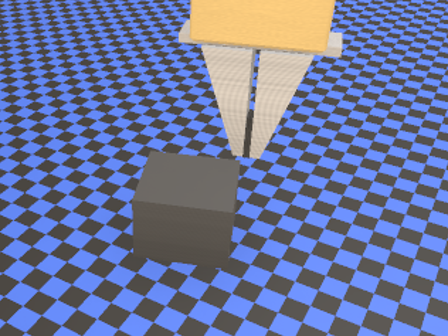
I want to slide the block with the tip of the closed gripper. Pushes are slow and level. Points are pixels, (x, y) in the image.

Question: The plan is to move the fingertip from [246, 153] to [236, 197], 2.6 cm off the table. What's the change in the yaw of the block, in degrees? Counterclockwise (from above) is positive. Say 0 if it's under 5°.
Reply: -23
